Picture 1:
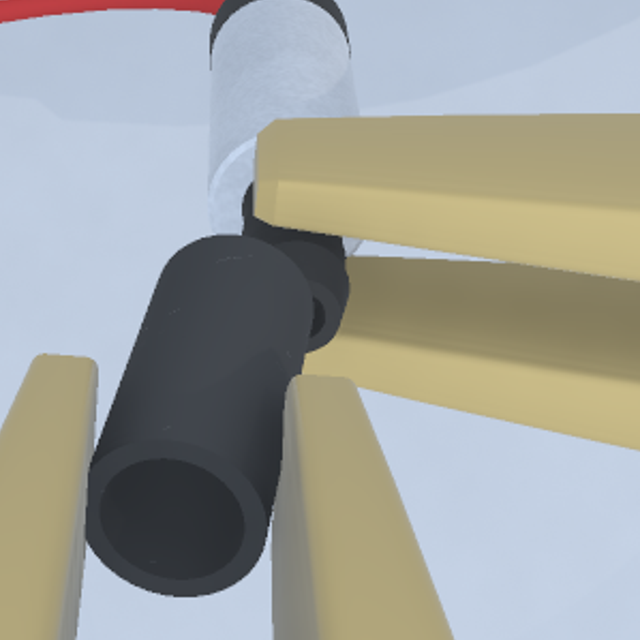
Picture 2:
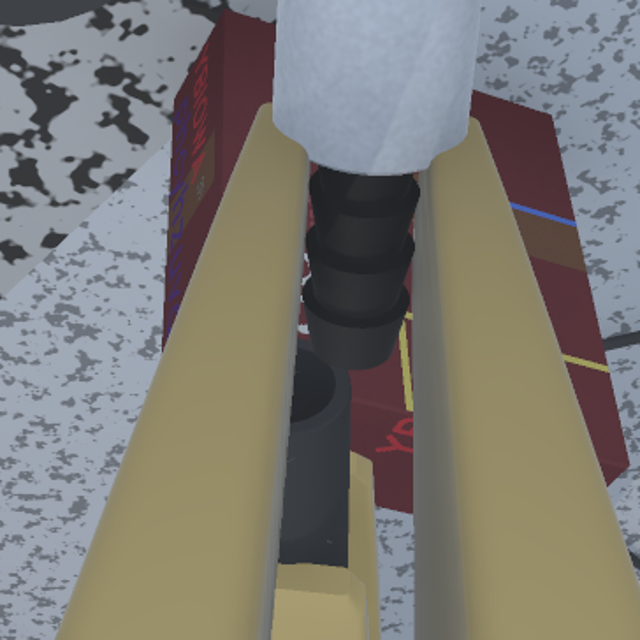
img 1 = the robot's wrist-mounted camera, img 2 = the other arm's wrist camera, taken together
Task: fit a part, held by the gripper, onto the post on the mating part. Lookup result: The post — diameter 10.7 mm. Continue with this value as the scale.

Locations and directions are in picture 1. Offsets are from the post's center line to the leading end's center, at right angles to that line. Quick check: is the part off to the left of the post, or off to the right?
It's off to the left.
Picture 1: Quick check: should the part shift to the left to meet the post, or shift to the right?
It should shift to the right.
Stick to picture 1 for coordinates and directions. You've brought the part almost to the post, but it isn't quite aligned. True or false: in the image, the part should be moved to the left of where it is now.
False
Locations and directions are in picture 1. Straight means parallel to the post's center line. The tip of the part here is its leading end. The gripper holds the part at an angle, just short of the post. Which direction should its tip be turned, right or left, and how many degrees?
Left, 8.4 degrees
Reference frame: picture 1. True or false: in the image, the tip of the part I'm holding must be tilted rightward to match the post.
False
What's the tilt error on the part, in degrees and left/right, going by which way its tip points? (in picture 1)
8.4° right
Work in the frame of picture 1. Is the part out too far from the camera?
No
